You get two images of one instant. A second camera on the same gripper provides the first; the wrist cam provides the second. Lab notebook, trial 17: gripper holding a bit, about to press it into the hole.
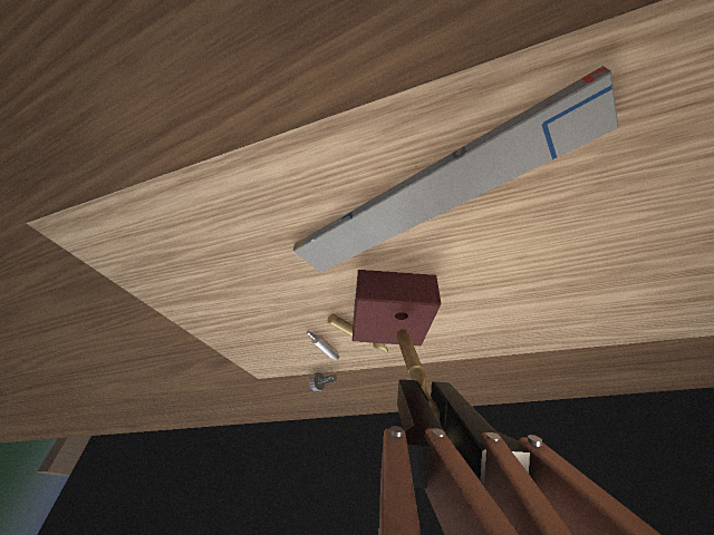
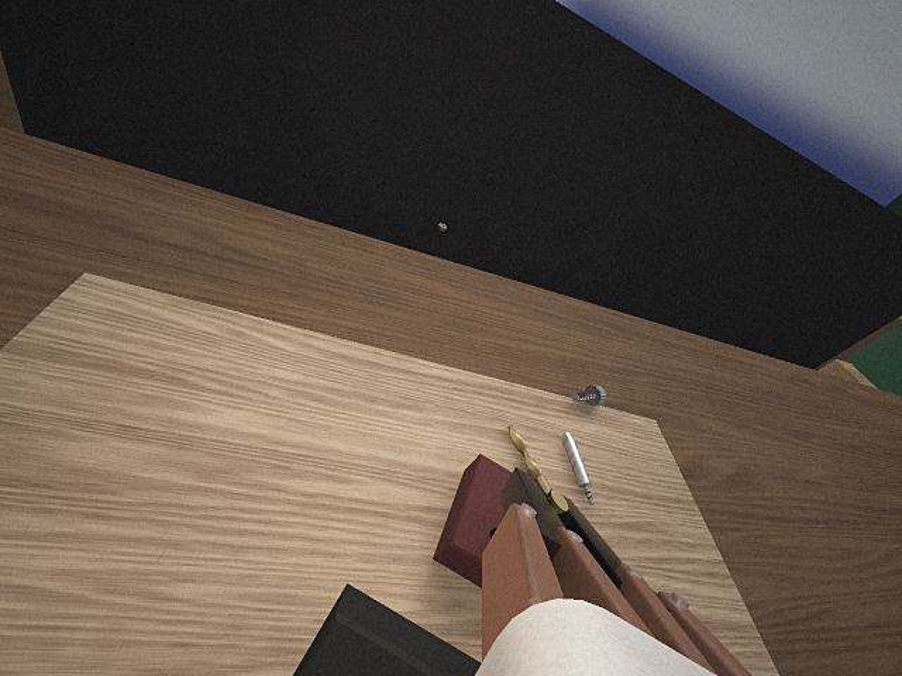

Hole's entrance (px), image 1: x=401, y=316
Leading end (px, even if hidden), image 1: x=401, y=333
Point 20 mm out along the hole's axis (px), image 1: x=403, y=343
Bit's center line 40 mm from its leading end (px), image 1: x=420, y=382
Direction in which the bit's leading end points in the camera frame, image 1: [-0.12, -0.48, 0.87]
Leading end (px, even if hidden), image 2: x=507, y=519
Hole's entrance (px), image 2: x=497, y=536
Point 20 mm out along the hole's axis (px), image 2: x=516, y=523
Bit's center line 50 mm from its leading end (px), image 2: x=539, y=507
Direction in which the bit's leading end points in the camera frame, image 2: [-0.13, 0.51, 0.85]
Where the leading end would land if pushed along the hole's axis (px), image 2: x=498, y=525
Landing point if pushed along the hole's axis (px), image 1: x=401, y=320
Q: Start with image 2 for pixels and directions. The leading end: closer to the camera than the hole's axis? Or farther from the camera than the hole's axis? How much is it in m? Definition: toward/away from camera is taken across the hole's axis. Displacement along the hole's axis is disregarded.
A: Farther, 0.004 m
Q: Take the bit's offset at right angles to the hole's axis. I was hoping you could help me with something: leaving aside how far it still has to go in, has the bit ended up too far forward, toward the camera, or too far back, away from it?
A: back
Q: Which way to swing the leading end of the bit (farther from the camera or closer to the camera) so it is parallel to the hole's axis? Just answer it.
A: Closer
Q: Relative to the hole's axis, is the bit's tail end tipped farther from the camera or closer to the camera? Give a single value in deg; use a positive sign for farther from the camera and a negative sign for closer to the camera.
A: -21
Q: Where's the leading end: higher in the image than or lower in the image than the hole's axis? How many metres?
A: Higher, 0.004 m
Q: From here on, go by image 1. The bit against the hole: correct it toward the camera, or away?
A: toward the camera
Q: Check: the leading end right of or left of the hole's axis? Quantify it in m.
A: 0.000 m
